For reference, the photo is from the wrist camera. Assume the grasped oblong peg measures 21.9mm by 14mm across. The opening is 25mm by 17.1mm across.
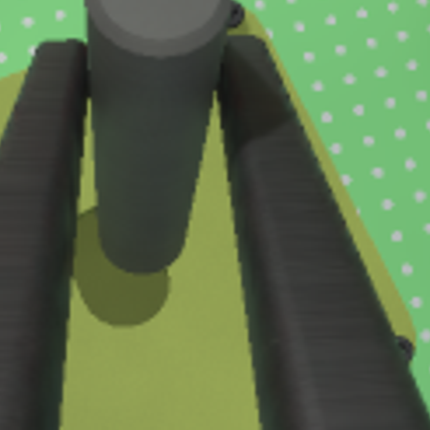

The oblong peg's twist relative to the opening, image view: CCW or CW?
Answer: CW
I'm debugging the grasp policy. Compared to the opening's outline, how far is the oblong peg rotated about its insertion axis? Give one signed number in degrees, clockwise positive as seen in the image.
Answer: 22°
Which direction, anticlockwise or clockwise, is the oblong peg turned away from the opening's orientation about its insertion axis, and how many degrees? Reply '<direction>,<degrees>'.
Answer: clockwise,22
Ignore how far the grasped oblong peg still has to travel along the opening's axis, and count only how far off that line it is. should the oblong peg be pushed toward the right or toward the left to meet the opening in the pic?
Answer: toward the left
